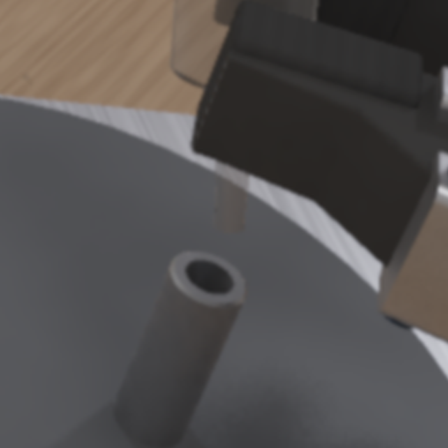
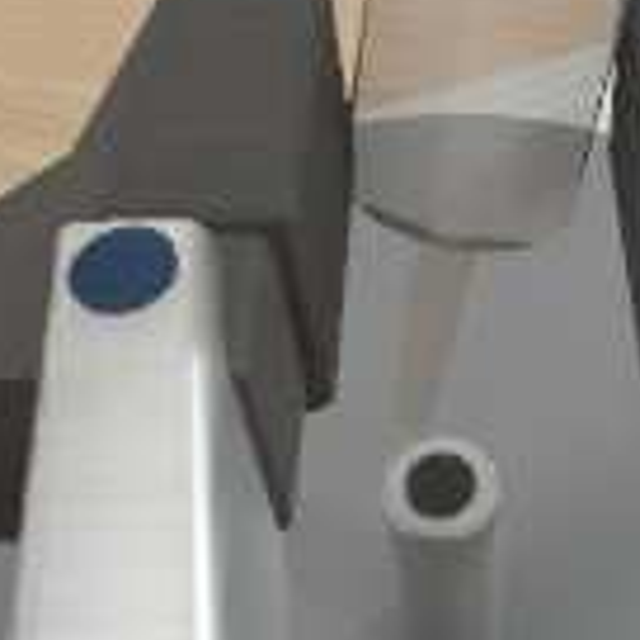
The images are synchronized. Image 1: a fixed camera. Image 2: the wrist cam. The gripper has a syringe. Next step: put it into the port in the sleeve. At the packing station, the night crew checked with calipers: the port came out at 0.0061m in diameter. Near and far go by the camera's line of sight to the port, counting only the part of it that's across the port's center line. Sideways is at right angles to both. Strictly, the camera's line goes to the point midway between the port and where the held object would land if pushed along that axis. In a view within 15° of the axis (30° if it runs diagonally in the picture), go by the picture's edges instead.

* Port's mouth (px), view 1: x=209, y=277
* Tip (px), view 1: x=228, y=227
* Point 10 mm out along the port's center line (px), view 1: x=234, y=218
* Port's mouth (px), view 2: x=440, y=484
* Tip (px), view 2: x=411, y=413
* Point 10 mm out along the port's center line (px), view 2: x=433, y=416
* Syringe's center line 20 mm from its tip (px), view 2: x=456, y=191
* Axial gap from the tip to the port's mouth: 9.8 mm
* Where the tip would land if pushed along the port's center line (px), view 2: x=420, y=479
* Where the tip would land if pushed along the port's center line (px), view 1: x=204, y=284
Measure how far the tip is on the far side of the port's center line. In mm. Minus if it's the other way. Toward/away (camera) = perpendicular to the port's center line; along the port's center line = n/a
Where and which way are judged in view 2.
+0.7
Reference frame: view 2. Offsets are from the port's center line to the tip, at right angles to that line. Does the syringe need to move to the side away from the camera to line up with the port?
No
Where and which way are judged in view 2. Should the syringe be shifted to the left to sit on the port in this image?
No
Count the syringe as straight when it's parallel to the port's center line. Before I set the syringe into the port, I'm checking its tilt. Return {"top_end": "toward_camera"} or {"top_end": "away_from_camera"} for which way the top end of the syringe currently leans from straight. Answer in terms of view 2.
{"top_end": "away_from_camera"}
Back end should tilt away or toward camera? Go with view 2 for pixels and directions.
toward
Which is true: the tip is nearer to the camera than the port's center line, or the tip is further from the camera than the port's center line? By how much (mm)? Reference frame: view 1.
1.7 mm nearer
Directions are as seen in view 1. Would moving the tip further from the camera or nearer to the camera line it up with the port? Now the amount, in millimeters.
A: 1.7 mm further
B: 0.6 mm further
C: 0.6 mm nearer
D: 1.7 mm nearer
A
